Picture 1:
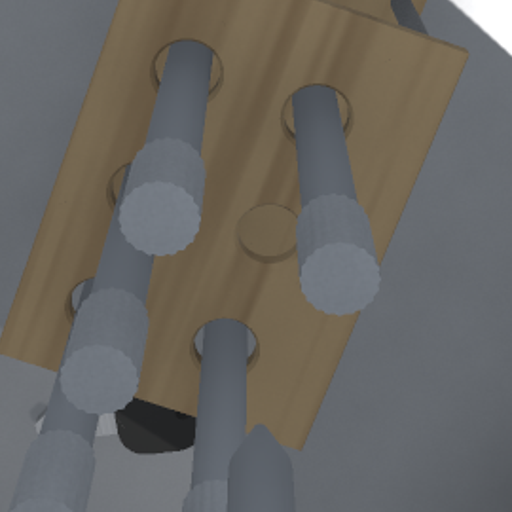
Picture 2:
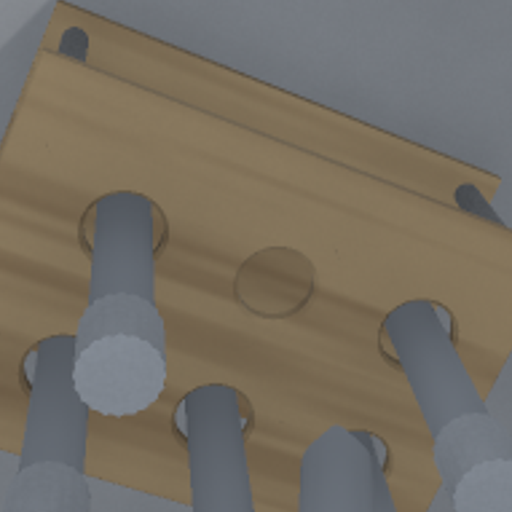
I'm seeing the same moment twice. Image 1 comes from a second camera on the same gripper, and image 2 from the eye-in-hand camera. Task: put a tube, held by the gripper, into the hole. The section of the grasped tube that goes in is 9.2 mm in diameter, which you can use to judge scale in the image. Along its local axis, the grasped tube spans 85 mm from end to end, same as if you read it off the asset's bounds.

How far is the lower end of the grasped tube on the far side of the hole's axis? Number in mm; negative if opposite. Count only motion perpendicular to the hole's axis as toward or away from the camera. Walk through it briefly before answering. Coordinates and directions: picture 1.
Picture 1: tip at (260, 431), hole at (269, 236)
Picture 2: tip at (336, 432), hole at (276, 286)
Let g be the gap along the axis, d the offset away from picture 1's camera, and s the offset to the right in picture 1
s ≈ -2.2 mm
In picture 1 it looks 26.8 mm out along the axis: 0.56 g + 0.83 d + 0.01 s = 26.8
In picture 2 it looks 3.0 mm across the axis (right is positive): 0.96 d + 0.28 s = 3.0
Solving: g = 42.3 mm, d = 3.8 mm
So: 3.8
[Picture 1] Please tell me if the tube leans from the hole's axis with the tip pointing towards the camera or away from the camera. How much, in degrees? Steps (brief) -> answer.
If it were straight, the tube would be seen about 44° from end-on
It's seen about 35° from end-on
Its rear end leans 44 - 35 = 9° towards the camera, so its tip points away from the camera
So: away, 9 degrees
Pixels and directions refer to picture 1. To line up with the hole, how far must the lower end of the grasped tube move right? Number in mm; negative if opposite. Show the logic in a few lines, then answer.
Tip at (260, 431), hole at (269, 236)
Gap along the axis ≈ 42.4 mm
Pushed straight in, it lands at (259, 253)
Its miss has a component of 10.7 px left
Scale that way ≈ 4.97 px/mm
Offset = 10.7 / 4.97 = 2.2 mm
So: 2.2
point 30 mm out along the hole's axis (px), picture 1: (272, 348)
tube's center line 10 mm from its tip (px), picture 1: (260, 480)
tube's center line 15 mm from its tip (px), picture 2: (336, 496)
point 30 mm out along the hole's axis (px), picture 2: (298, 374)
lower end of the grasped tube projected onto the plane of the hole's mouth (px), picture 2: (297, 298)
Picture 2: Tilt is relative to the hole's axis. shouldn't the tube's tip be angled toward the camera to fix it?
yes
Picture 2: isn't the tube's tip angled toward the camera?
no
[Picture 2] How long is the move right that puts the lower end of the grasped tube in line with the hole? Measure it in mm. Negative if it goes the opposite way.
-2.9
